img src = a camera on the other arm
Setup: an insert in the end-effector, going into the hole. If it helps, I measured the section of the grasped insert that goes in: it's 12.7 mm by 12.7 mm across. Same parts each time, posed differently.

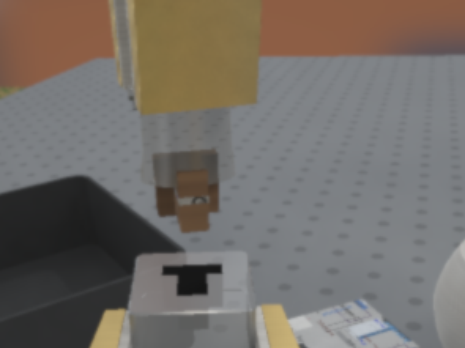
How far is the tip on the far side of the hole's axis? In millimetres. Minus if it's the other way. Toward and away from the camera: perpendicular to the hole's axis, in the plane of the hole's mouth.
-5.6
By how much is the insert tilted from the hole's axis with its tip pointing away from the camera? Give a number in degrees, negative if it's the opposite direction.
-1
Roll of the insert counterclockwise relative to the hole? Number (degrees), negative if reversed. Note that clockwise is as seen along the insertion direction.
8
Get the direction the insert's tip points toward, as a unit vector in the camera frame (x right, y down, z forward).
[0.02, 0.84, 0.55]

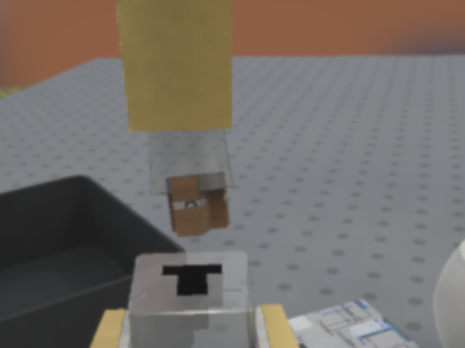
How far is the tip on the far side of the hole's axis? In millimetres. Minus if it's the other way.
1.5
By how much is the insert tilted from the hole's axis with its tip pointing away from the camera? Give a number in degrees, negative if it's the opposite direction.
-18
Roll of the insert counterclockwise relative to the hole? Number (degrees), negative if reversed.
-12
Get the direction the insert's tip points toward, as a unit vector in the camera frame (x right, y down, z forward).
[0.11, 0.96, 0.28]

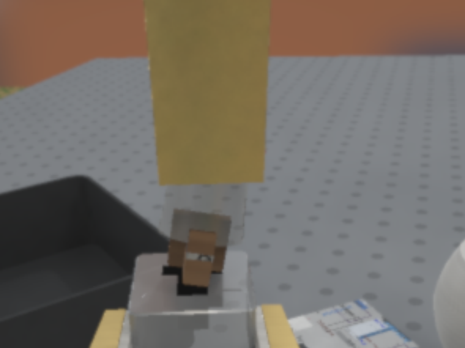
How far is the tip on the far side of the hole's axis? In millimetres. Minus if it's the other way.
-2.2
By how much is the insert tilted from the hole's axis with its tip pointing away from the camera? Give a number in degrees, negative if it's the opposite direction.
-5
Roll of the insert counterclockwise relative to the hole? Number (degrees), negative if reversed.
0
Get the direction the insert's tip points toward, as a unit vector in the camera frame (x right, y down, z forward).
[-0.15, 0.87, 0.47]

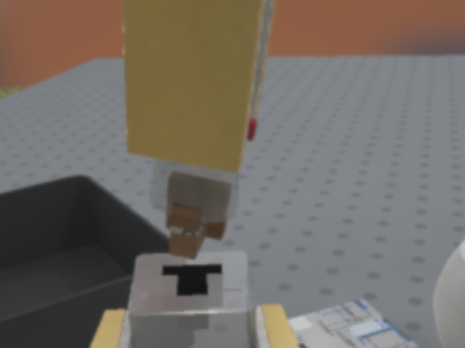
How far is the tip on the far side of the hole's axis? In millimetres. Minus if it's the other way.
-1.9
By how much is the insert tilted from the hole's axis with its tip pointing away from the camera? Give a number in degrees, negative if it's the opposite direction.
9
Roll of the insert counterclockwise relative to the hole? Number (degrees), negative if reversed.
-15
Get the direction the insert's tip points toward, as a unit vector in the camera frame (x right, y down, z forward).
[-0.09, 0.72, 0.68]
